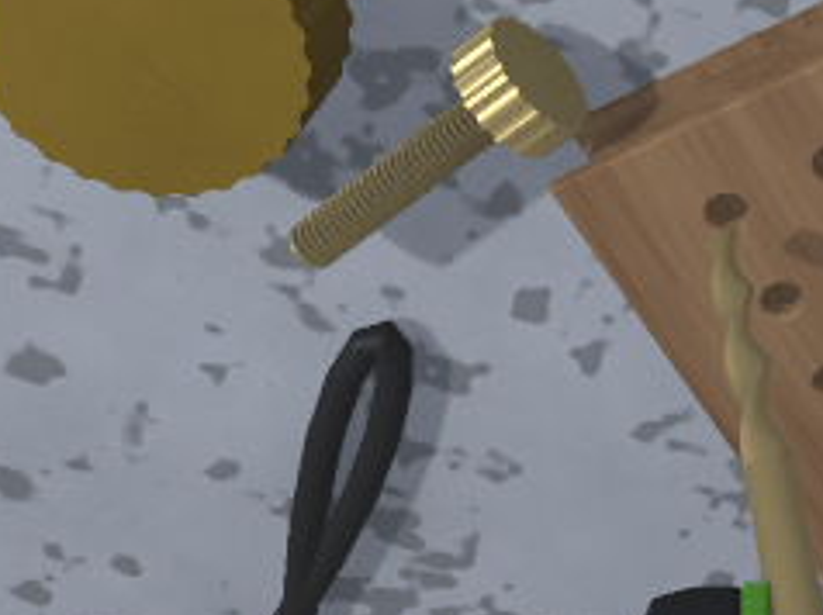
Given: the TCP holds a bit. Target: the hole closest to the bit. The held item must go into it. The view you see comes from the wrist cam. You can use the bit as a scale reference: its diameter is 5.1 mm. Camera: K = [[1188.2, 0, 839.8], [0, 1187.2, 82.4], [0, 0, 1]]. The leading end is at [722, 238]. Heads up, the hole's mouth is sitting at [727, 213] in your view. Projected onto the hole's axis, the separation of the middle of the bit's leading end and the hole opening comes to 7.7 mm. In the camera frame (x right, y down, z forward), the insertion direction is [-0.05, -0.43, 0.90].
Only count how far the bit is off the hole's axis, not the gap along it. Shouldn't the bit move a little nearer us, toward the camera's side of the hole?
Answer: No
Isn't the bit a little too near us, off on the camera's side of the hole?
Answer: Yes
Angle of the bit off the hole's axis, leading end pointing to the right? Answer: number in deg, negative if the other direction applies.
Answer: -9
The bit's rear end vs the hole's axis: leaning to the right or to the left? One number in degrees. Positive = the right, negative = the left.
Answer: 9
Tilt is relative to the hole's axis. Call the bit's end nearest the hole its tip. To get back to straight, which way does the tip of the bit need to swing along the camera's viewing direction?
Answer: Away from the camera
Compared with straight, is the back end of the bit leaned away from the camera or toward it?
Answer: Away from the camera
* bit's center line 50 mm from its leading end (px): [787, 562]
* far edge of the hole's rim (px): [726, 231]
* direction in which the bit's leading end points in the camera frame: [-0.21, -0.50, 0.84]
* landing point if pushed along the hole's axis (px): [724, 206]
